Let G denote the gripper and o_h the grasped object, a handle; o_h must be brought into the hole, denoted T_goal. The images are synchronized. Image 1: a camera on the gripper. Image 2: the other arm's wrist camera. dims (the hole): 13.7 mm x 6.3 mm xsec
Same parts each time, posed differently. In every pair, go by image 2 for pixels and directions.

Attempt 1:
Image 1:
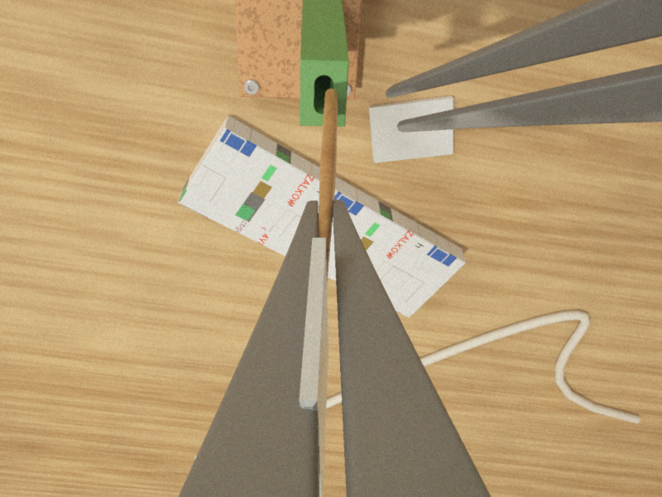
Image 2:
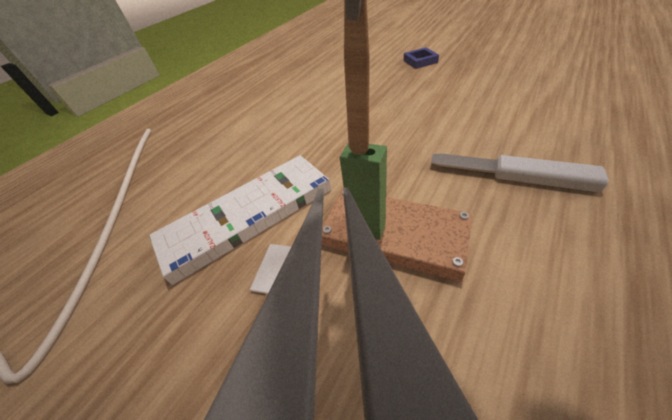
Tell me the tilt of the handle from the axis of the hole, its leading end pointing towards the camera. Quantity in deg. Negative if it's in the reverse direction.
2
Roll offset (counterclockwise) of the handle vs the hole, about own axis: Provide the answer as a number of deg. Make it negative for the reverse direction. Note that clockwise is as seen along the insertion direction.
3
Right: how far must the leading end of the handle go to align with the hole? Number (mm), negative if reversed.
2.6
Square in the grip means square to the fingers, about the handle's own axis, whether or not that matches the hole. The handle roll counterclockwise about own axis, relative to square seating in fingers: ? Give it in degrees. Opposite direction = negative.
0

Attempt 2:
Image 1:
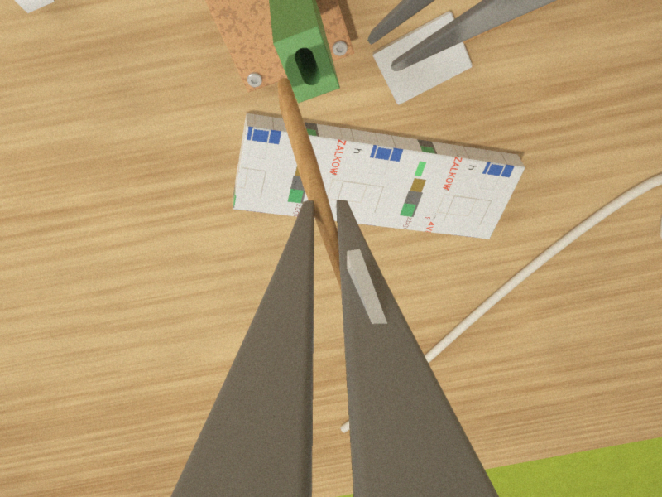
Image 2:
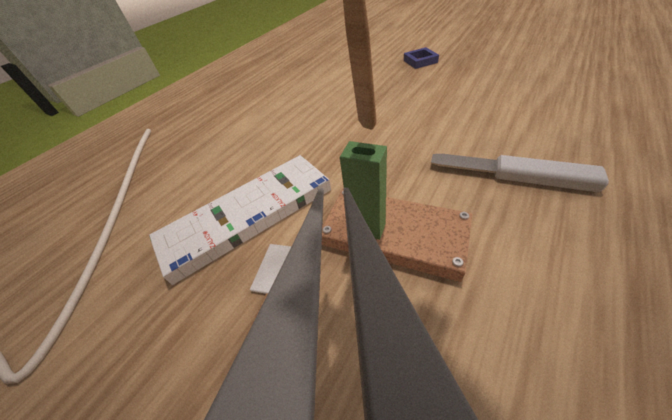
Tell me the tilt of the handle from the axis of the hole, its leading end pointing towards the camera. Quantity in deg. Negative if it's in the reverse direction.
-4
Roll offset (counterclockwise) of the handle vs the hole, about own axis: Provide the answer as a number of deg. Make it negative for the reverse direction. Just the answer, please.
-18
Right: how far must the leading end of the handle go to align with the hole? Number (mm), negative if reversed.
-3.2
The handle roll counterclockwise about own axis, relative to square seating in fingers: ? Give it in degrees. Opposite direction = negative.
0

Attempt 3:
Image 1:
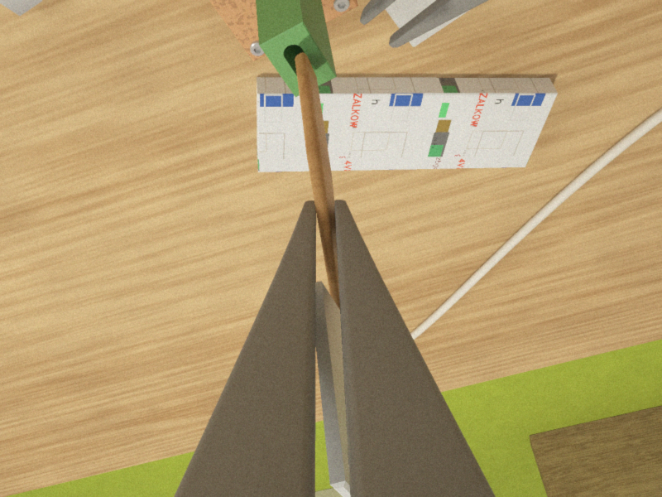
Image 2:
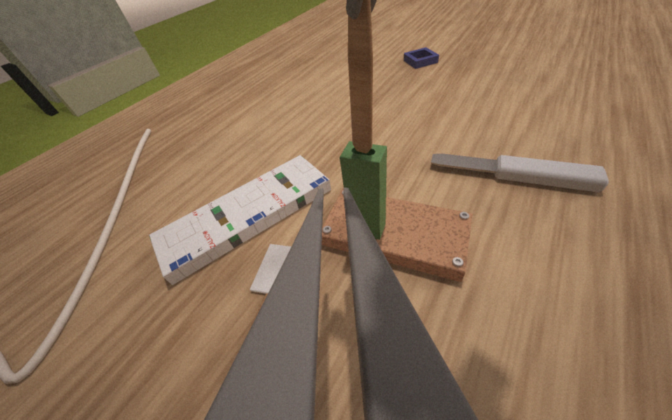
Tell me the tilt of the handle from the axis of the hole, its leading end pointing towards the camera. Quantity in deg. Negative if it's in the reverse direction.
-1
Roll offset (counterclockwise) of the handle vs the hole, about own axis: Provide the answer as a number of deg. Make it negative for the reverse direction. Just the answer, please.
-7
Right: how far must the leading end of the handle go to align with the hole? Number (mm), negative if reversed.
0.5
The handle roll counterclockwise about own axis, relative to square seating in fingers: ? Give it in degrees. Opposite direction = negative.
19

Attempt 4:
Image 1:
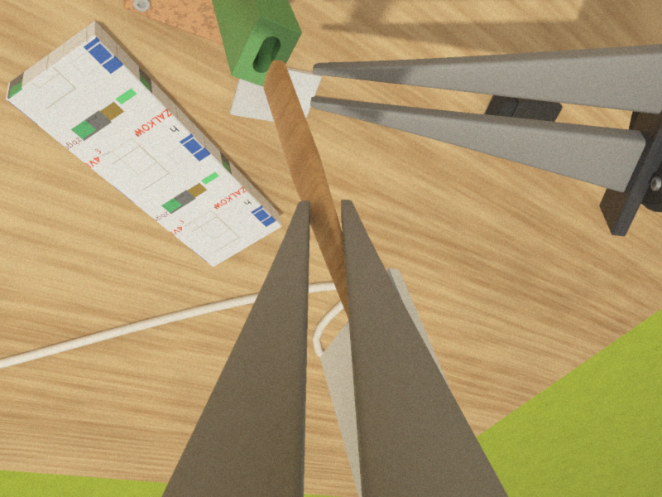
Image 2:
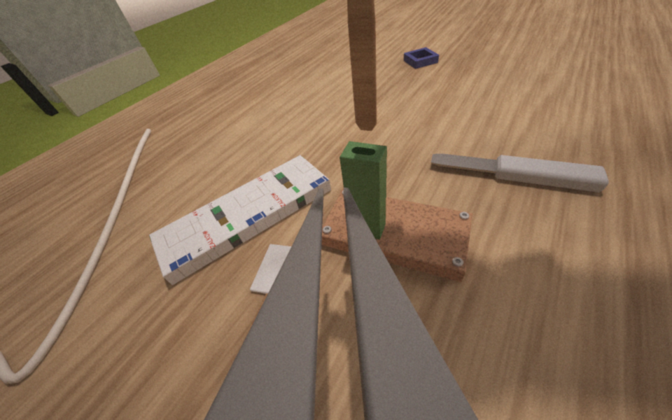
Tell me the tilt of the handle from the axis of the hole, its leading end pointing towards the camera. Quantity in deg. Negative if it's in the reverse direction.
0
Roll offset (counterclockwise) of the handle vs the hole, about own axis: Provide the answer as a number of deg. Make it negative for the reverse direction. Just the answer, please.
1
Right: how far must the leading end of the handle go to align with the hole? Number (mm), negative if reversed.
-2.2
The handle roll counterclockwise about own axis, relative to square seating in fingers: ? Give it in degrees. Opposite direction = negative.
-29

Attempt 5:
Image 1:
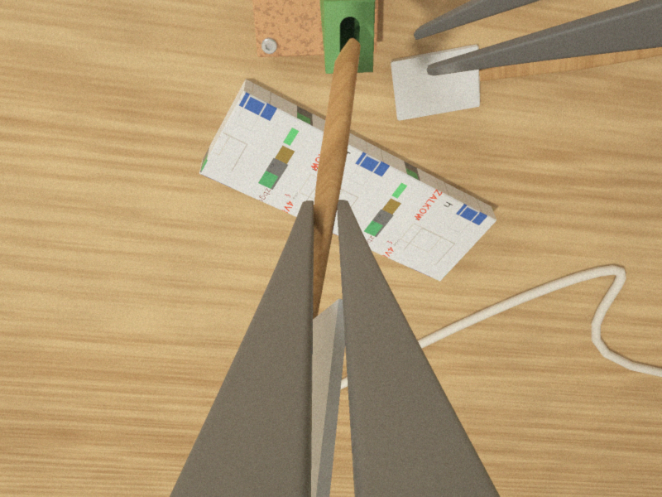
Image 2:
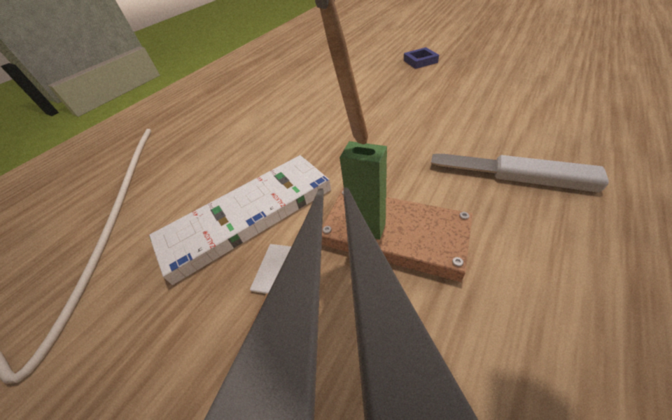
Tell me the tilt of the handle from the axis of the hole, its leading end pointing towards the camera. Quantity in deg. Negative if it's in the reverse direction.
13
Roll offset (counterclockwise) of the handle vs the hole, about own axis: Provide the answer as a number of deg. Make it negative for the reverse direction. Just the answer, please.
-32
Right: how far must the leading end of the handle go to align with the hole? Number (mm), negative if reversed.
0.4
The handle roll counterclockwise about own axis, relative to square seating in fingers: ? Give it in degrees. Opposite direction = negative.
-31

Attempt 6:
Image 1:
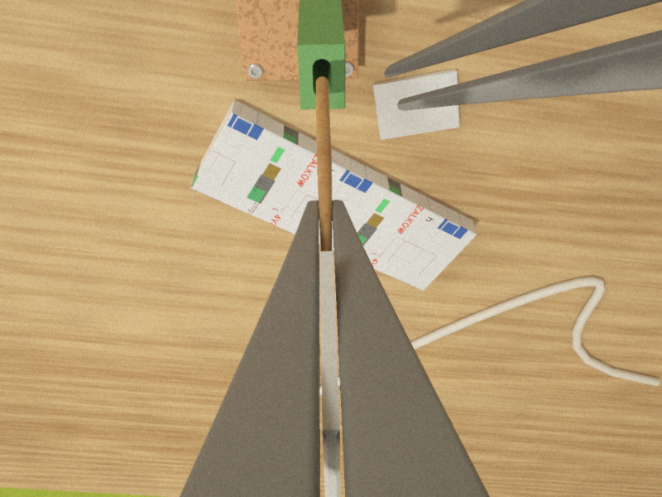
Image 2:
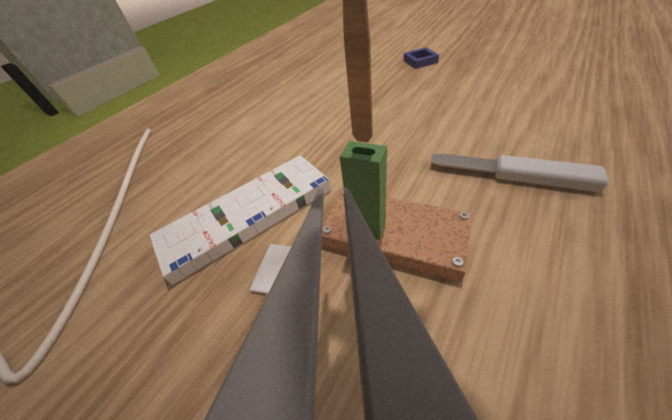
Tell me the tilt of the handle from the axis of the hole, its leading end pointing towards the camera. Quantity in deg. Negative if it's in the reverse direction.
0
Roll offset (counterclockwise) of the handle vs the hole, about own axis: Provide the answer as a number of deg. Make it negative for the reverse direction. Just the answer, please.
0
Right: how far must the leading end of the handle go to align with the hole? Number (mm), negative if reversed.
0.0
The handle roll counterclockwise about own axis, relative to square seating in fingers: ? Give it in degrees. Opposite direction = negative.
0
